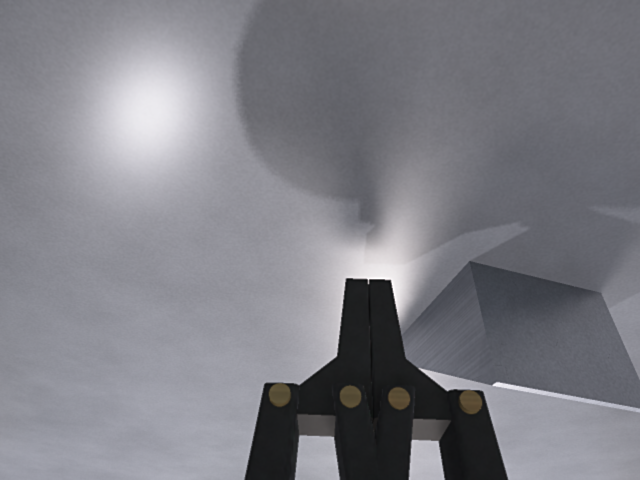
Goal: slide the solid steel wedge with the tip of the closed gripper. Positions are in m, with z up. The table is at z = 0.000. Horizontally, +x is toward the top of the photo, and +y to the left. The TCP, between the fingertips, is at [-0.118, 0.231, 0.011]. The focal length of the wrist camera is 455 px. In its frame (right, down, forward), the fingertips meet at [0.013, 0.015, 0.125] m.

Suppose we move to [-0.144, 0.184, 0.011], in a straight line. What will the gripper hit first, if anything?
The solid steel wedge
